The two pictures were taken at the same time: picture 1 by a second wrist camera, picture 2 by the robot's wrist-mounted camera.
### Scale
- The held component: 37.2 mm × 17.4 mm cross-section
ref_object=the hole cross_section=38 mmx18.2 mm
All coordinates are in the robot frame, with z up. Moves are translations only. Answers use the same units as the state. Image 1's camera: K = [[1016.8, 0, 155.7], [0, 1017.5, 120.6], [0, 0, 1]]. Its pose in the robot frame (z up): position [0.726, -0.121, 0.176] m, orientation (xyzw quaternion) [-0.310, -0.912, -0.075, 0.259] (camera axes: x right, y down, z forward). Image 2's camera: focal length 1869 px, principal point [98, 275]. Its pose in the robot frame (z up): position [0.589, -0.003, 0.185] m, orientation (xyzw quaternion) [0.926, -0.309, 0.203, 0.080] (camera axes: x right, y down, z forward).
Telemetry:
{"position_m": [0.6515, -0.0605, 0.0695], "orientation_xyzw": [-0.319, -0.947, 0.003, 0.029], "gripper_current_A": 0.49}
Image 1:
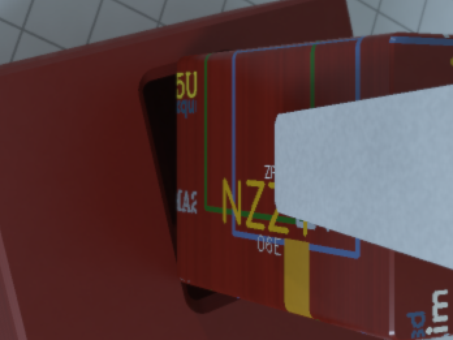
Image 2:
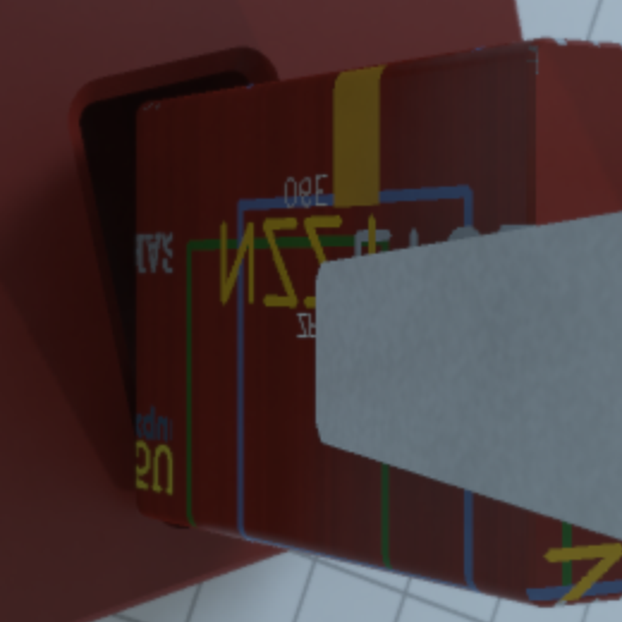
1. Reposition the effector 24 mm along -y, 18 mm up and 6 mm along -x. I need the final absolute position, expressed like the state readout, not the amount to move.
[0.6455, -0.0845, 0.0875]
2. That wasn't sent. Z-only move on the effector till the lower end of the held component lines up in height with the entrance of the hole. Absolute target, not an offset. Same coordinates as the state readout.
[0.6515, -0.0605, 0.0685]
